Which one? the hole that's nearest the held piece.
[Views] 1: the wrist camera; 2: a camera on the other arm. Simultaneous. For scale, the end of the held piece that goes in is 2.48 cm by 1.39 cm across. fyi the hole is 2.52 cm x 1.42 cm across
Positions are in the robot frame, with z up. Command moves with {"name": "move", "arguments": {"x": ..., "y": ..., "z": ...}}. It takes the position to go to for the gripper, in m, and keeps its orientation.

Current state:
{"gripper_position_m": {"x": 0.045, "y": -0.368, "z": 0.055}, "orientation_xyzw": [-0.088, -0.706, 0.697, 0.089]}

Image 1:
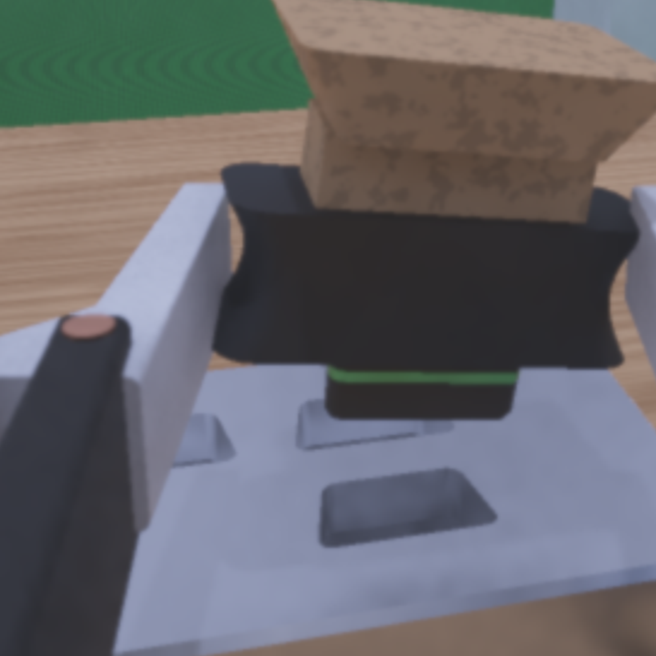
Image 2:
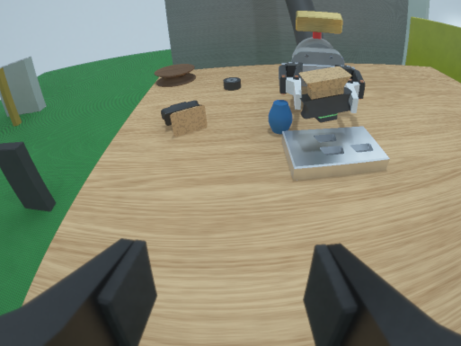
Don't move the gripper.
{"name": "move", "arguments": {"x": 0.045, "y": -0.368, "z": 0.055}}
